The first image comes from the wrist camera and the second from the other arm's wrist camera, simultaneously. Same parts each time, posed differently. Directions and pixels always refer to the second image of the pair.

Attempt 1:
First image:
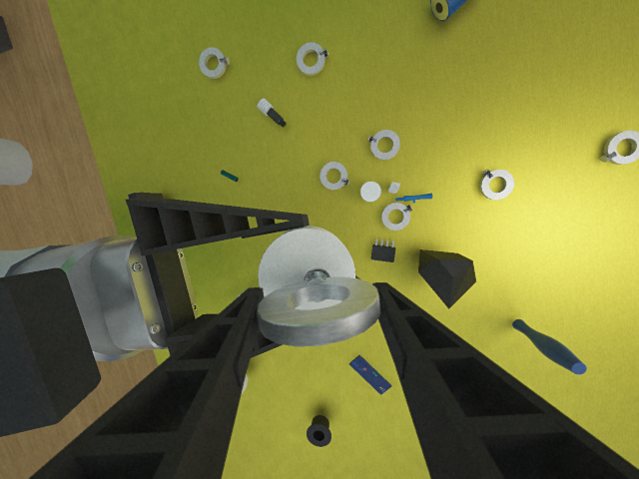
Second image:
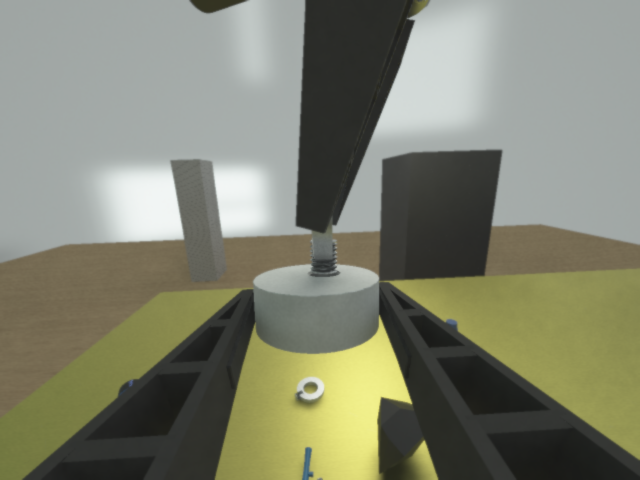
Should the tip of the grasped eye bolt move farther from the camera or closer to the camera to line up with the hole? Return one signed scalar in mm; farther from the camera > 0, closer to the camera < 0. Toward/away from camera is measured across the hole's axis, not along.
0.0
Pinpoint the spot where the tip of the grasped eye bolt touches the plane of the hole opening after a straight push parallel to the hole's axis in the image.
(323, 273)
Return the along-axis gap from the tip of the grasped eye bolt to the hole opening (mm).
0.5 mm

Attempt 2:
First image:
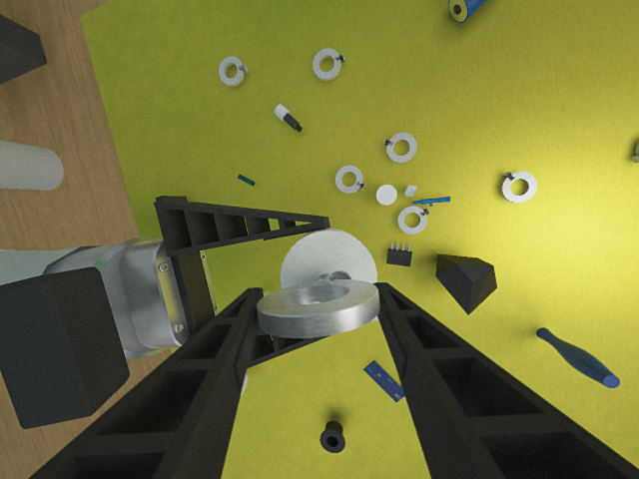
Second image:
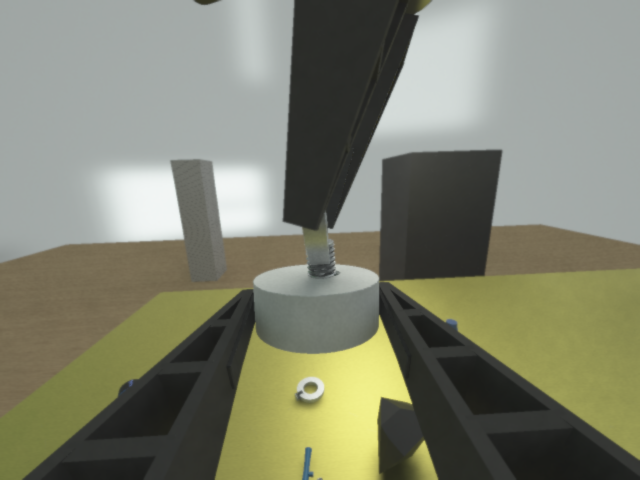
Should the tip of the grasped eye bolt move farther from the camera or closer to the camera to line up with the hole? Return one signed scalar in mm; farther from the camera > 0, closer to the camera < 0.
+4.6
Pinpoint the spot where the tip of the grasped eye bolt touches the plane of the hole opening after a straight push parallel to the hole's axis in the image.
(322, 276)
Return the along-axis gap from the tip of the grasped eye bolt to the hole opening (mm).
0.8 mm

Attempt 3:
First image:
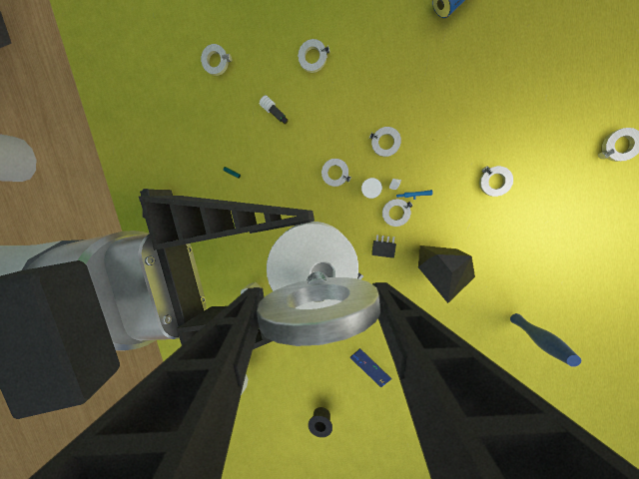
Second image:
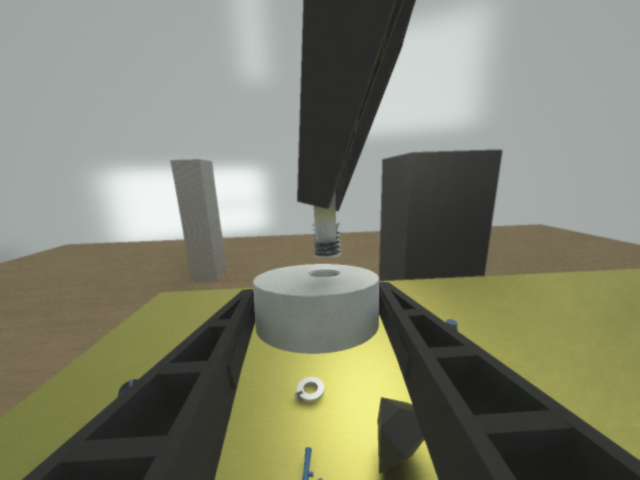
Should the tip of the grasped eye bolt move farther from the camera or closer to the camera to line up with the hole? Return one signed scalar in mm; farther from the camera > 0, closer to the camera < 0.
+2.6
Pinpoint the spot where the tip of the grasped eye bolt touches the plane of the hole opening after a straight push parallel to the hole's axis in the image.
(327, 274)
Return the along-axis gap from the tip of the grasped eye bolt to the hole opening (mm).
6.7 mm

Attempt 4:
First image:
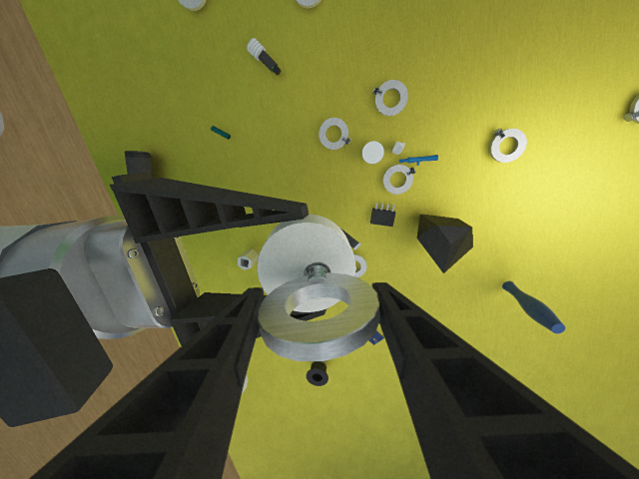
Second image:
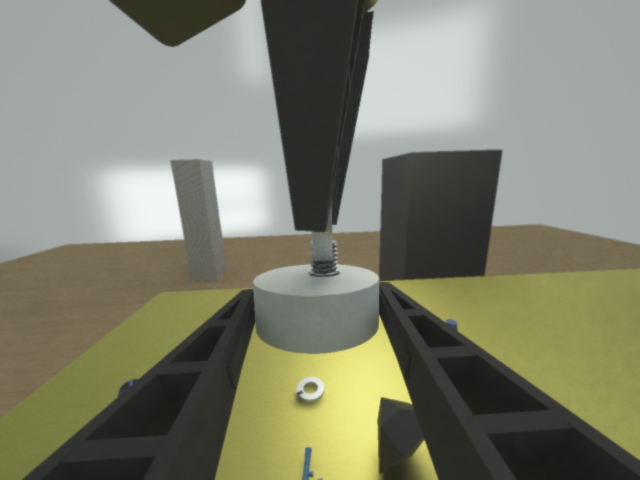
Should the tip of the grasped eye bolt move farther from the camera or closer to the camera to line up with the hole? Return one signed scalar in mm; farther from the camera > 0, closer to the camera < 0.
+0.1
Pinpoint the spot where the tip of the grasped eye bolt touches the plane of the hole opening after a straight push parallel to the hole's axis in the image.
(324, 273)
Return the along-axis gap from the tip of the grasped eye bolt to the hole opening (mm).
0.2 mm

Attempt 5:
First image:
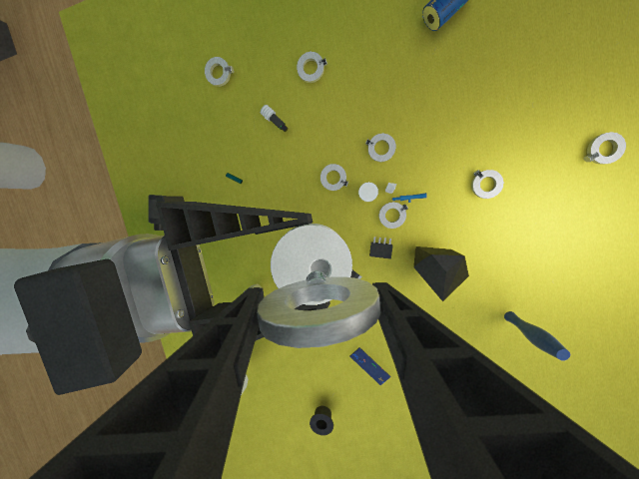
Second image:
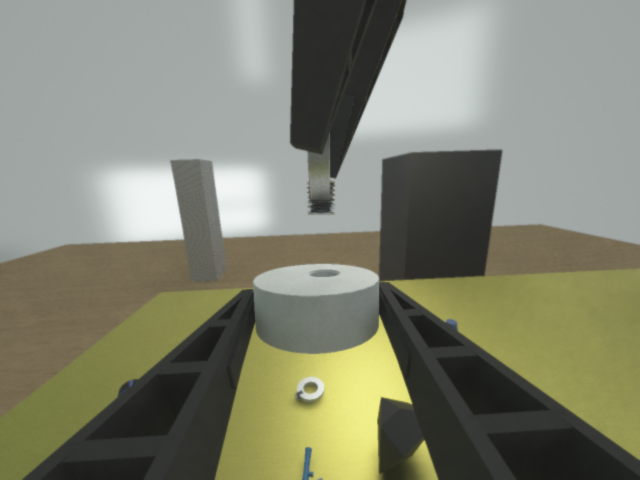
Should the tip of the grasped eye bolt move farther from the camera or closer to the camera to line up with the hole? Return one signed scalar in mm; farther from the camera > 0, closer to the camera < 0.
+2.0
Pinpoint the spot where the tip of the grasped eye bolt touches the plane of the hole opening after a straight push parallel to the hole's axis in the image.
(322, 274)
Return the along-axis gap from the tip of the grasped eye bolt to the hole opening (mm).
20.9 mm

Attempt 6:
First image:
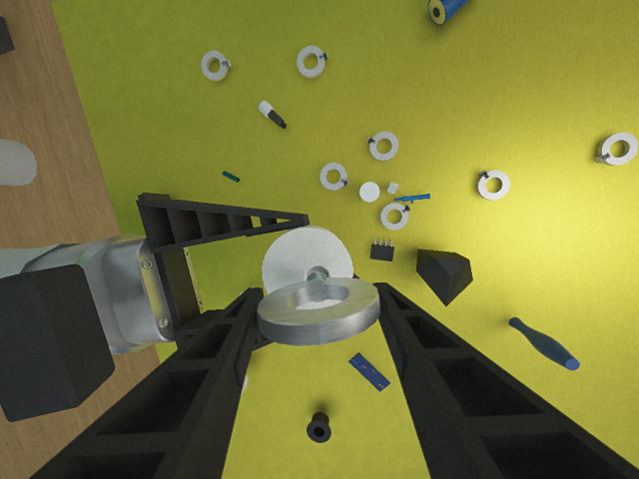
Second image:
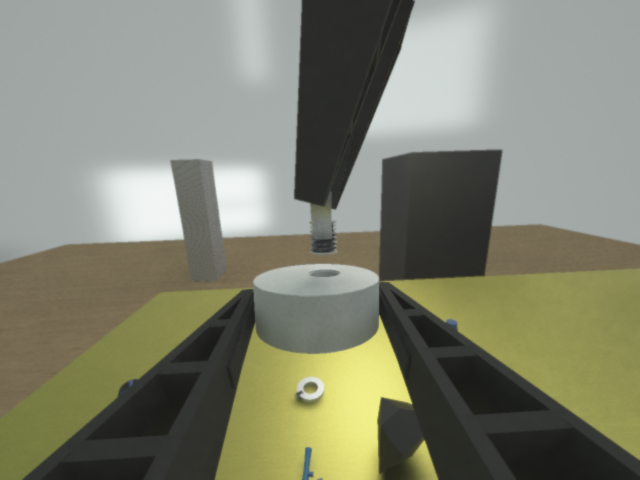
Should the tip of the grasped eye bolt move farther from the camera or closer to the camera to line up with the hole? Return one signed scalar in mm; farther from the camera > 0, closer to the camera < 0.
0.0
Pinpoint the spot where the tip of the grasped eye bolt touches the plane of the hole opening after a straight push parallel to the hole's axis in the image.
(323, 273)
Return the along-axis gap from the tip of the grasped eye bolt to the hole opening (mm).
7.5 mm
